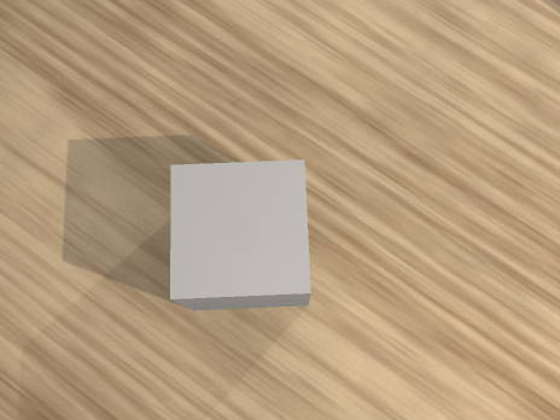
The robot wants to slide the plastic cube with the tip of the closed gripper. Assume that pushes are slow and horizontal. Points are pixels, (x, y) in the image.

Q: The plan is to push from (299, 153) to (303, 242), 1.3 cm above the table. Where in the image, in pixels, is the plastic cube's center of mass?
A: (245, 240)

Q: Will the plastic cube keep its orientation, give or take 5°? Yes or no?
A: No
